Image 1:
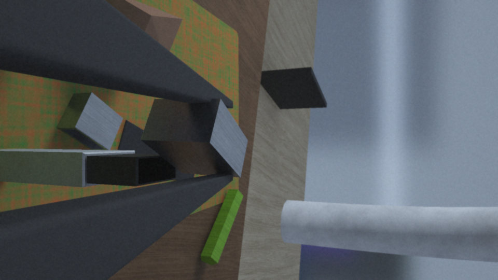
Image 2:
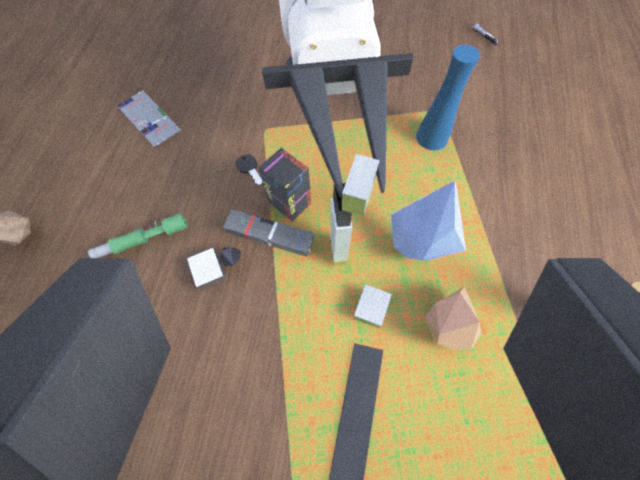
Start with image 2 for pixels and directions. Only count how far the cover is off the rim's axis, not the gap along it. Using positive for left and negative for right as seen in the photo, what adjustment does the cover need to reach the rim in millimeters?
+10.5 mm

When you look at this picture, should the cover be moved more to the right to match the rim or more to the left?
left

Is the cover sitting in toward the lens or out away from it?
out

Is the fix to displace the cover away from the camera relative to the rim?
No

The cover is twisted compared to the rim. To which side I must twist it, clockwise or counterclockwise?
Counterclockwise

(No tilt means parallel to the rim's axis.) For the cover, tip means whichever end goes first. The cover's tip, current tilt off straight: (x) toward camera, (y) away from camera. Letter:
y

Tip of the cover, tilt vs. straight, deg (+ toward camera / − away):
-4°

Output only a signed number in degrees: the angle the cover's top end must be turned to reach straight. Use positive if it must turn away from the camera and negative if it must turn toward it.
4

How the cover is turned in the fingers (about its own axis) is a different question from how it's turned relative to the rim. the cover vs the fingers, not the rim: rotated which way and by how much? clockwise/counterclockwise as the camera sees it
clockwise, 26°

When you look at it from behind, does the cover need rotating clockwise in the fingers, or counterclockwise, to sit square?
counterclockwise
